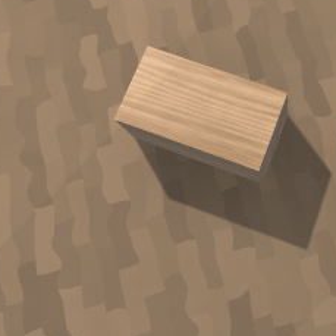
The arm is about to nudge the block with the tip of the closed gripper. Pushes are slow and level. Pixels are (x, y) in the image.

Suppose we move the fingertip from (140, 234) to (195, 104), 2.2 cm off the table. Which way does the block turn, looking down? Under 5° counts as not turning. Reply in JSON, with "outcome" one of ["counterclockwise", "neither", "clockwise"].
{"outcome": "clockwise"}
